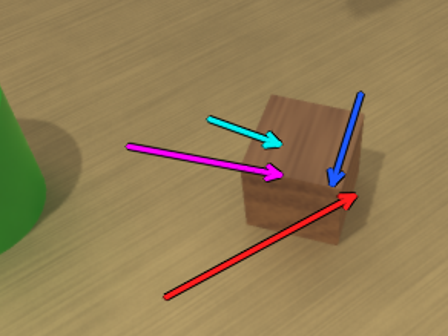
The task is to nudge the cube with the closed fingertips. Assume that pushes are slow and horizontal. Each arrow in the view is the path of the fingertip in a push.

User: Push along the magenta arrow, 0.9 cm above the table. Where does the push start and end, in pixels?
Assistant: From (128, 146) to (279, 174)

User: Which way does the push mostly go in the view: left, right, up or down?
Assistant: right

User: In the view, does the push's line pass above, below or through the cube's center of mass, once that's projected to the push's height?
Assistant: Through it

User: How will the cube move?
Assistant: It slides along with almost no turn.
